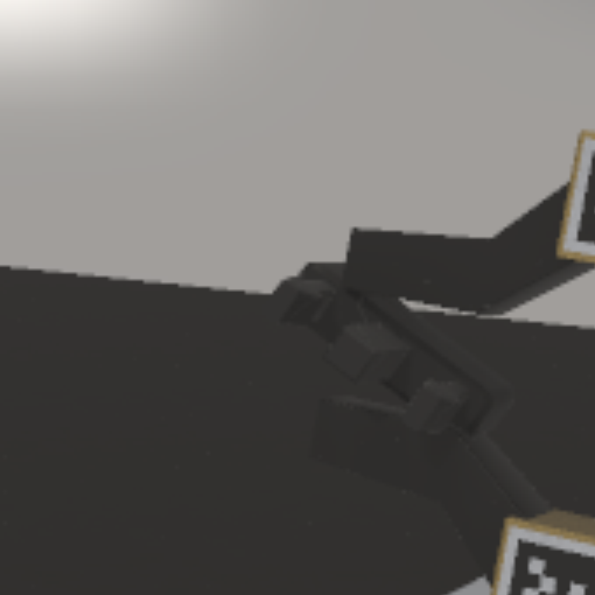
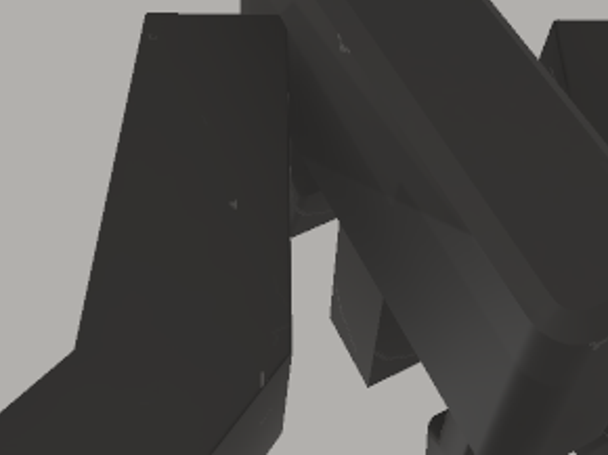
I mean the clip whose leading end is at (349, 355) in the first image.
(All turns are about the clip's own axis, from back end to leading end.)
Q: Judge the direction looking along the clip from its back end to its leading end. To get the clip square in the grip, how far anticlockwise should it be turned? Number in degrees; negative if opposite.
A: -25
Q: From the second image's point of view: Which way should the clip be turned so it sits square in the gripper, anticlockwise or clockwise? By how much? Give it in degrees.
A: 25 degrees clockwise
